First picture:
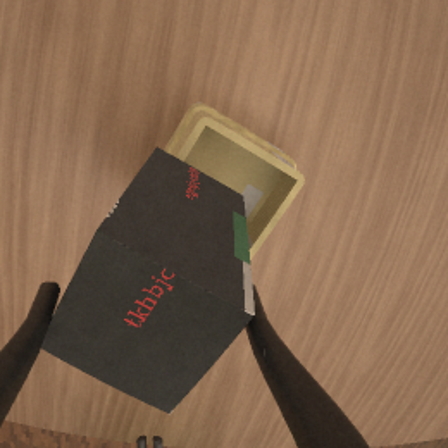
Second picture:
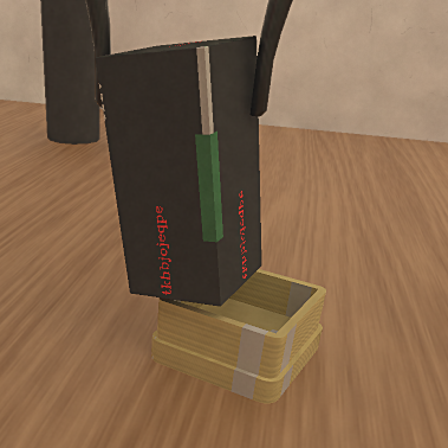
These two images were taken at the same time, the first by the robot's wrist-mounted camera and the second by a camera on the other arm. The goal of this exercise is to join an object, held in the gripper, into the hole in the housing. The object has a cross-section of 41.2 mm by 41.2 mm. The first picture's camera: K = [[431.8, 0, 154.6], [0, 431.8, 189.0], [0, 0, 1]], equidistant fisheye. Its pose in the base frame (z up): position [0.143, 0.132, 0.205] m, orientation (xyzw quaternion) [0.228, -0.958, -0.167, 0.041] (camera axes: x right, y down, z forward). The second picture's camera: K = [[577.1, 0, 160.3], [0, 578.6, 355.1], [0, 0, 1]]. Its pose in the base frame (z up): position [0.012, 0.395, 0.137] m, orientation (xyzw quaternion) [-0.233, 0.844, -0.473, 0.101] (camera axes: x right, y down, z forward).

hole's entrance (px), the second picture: (244, 293)
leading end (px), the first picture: (176, 211)
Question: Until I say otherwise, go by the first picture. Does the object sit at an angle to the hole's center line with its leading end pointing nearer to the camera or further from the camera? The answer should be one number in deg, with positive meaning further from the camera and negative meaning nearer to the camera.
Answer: 4
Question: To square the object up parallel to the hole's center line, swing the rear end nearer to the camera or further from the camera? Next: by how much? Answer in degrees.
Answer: further, 4°
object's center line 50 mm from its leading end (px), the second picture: (187, 156)
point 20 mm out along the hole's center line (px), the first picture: (231, 218)
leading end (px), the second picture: (197, 279)
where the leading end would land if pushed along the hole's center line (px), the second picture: (196, 292)
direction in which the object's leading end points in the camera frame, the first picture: [0.16, -0.31, 0.94]
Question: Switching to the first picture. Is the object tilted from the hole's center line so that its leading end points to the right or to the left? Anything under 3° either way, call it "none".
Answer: right
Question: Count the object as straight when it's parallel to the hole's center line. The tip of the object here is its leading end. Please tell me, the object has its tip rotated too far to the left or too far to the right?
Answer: Too far to the right.
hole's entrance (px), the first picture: (223, 200)
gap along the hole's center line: 6.1 mm
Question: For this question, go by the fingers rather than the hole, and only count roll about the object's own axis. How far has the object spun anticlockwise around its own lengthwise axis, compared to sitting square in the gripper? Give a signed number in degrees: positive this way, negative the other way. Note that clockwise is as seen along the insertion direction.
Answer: -28
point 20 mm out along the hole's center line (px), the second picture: (251, 249)
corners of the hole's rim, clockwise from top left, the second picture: (166, 297), (220, 261), (318, 289), (276, 333)
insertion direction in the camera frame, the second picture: [-0.05, 0.84, 0.53]
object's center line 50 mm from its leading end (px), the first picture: (159, 266)
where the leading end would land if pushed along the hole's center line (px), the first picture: (176, 206)
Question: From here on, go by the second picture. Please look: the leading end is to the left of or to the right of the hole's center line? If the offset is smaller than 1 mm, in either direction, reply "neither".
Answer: left
